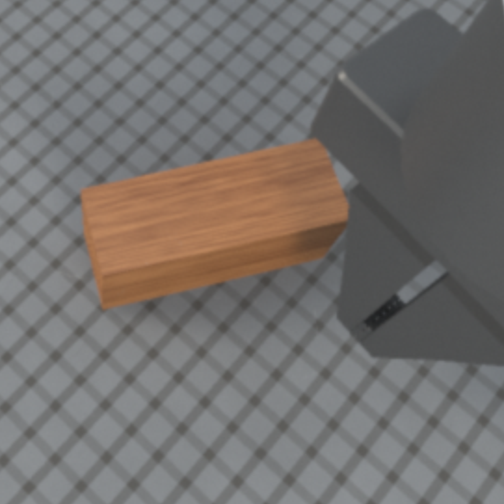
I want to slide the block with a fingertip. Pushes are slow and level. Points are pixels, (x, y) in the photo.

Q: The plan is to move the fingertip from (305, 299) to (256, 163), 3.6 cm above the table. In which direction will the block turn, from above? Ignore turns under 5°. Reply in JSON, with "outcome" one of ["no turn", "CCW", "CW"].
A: {"outcome": "CCW"}

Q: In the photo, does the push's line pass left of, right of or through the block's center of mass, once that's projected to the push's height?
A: Right of it

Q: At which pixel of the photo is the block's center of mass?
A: (208, 225)

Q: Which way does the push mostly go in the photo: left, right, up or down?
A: up
